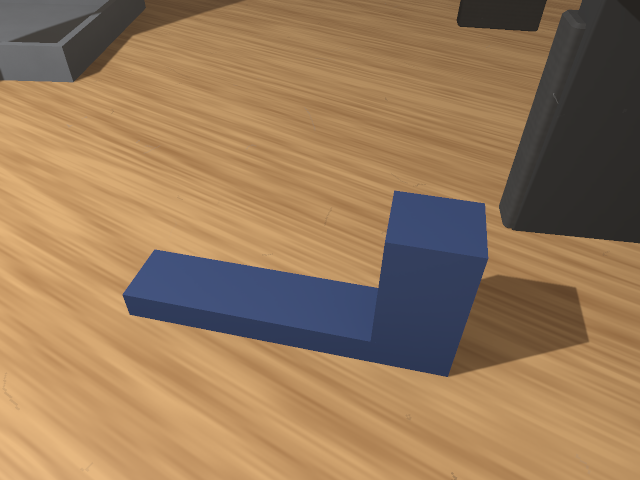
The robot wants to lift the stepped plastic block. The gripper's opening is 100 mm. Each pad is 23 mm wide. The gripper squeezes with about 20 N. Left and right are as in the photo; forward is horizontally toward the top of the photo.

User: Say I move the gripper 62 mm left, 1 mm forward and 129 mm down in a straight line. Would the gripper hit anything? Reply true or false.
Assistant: true
